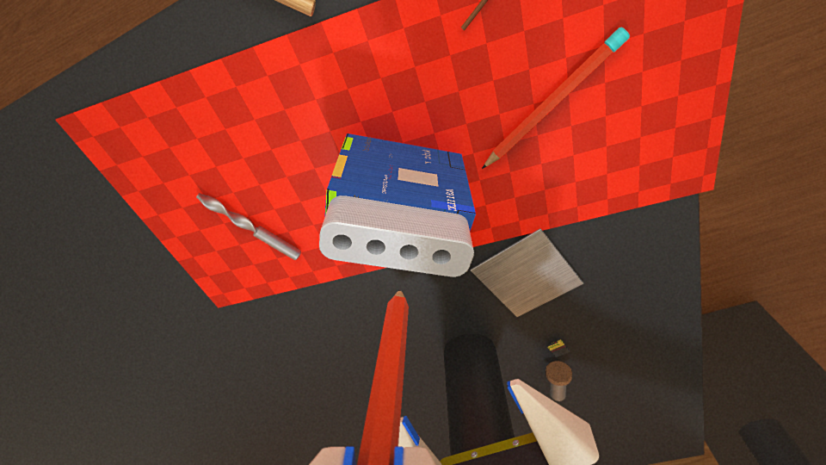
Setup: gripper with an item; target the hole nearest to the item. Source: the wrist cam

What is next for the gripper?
Swing the item's rear end 20° farther from the camera, pivoting on its leading end. Move the item 0.43 cm right and 0.21 cm farther from the camera. Then slide it straight in.
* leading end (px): (400, 290)
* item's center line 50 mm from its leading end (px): (393, 343)
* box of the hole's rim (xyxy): [399, 244, 418, 259]
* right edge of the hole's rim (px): (418, 252)
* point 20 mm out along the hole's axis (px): (408, 275)
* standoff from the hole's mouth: 3.37 cm
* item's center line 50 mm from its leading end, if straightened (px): (396, 377)
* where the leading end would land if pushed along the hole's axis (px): (401, 249)
